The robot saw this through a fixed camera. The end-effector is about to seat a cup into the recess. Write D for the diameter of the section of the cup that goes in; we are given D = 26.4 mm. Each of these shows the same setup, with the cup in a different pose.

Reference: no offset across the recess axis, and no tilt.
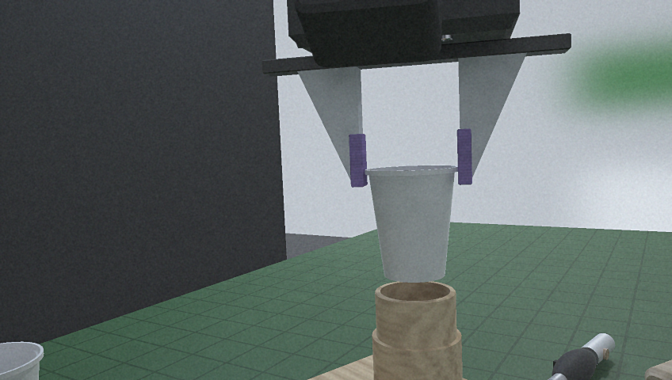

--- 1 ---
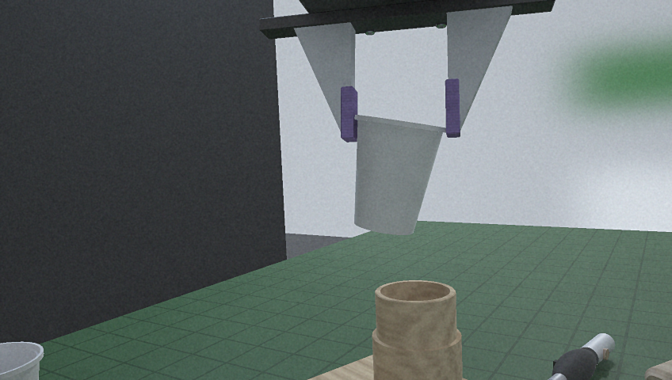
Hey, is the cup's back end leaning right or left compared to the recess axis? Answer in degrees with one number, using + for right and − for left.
11
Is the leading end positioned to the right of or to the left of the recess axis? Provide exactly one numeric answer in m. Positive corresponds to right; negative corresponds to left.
-0.0128
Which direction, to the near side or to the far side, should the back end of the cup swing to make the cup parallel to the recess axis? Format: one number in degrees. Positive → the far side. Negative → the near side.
1
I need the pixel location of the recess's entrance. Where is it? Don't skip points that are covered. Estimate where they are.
(414, 290)
